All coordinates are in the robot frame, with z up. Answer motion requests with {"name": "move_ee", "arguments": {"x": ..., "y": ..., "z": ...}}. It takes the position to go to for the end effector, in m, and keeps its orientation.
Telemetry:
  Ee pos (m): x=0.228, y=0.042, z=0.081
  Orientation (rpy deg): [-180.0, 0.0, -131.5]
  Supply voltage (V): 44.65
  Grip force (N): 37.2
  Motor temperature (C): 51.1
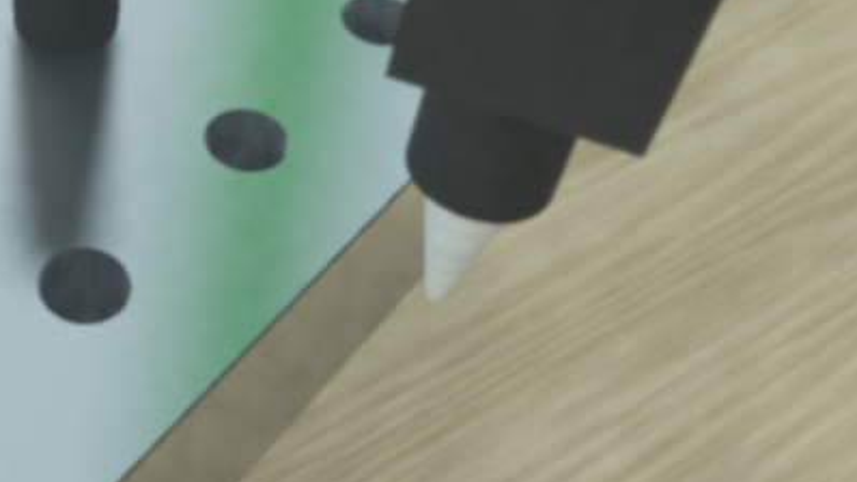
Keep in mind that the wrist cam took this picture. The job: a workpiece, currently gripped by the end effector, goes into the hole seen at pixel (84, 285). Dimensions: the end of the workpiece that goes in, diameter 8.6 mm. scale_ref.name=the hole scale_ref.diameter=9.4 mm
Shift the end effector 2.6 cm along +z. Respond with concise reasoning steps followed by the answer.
Now at x=0.228, y=0.042, z=0.081
Move by x=0.000, y=0.000, z=0.026
x: 0.228 + 0.000 = 0.228
y: 0.042 + 0.000 = 0.042
z: 0.081 + 0.026 = 0.107
Answer: {"name": "move_ee", "arguments": {"x": 0.228, "y": 0.042, "z": 0.107}}
